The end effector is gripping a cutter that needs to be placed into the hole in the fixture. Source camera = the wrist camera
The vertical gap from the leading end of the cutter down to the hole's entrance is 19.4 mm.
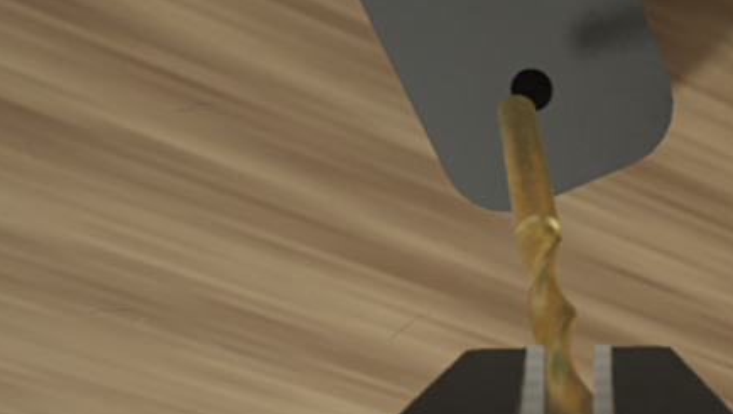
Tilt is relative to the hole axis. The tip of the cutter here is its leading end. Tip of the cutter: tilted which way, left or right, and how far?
4° to the left
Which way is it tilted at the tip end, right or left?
left
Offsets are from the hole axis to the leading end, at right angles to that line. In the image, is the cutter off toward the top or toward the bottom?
Bottom
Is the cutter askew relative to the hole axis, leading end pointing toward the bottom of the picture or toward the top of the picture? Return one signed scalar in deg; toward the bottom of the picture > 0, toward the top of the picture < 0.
-20
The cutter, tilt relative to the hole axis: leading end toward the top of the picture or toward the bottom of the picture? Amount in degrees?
up, 20 degrees
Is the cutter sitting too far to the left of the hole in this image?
Yes
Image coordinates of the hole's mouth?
[531, 90]
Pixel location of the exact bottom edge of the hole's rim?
[533, 111]
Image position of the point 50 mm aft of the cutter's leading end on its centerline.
[549, 295]
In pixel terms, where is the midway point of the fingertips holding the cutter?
[569, 361]
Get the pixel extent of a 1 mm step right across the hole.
5.3
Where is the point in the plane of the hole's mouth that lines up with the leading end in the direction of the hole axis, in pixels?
[517, 95]
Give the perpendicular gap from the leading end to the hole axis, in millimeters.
3 mm
